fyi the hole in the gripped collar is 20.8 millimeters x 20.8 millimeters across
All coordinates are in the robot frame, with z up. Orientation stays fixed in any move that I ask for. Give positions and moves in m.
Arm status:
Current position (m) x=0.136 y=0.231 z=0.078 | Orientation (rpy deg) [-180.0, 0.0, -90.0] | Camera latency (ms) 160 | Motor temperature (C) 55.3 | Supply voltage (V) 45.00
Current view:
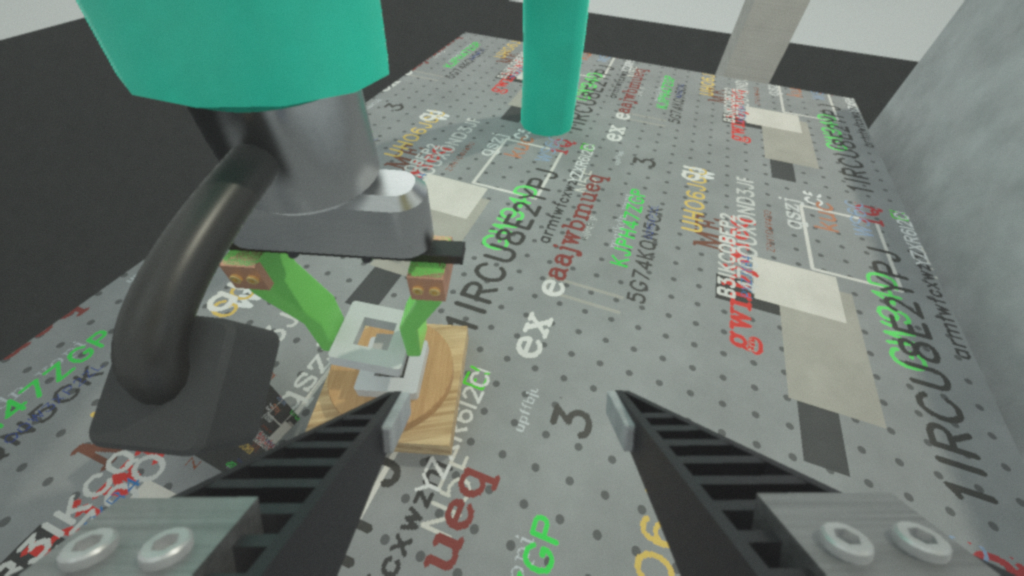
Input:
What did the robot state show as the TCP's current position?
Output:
x=0.136 y=0.231 z=0.078
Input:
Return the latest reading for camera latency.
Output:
160 ms
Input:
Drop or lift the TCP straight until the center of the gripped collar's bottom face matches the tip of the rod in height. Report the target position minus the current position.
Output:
x=0.000 y=0.000 z=-0.007
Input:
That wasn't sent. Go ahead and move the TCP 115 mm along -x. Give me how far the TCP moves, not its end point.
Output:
x=-0.115 y=0.000 z=0.000
